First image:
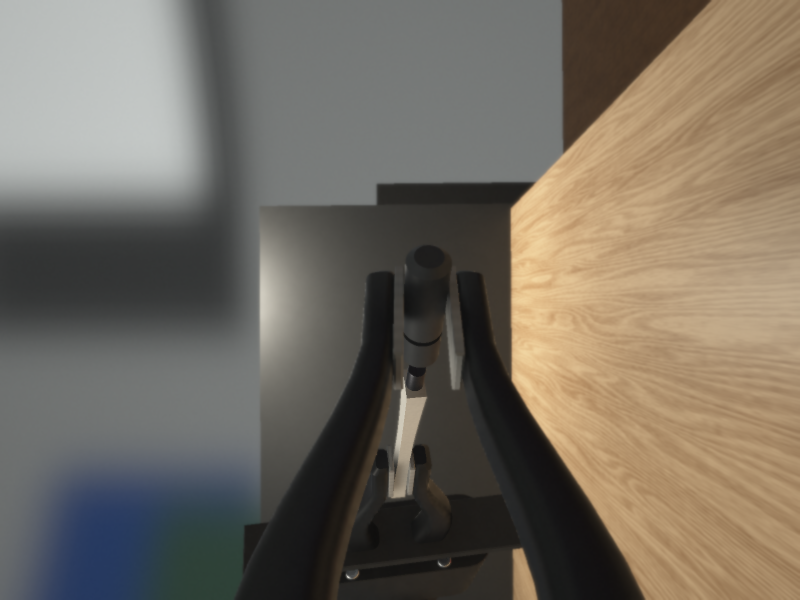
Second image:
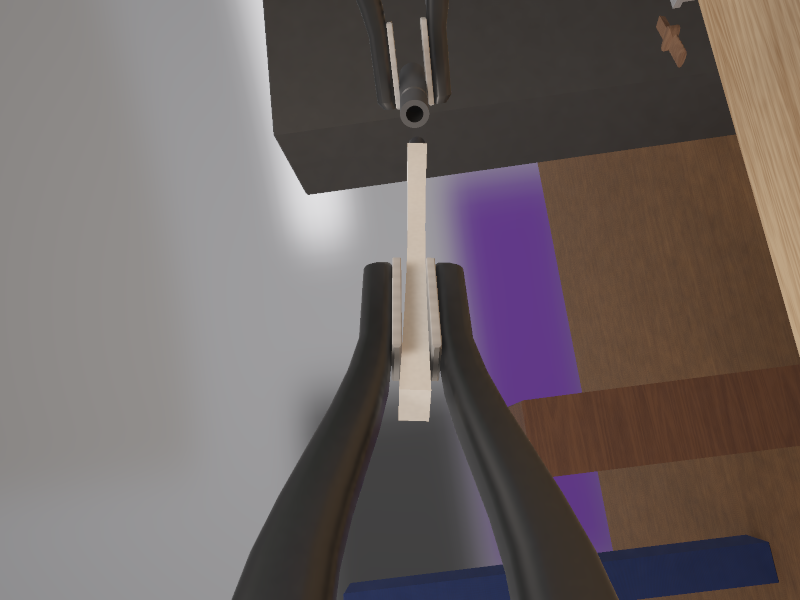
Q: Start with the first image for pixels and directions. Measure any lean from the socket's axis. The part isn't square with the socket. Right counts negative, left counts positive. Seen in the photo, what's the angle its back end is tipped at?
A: 2.1°

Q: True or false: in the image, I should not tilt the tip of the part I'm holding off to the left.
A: False

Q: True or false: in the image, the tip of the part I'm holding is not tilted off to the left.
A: True

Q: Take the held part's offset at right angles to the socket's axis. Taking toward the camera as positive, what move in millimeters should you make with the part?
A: 2.5 mm

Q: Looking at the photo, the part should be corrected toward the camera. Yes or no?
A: Yes
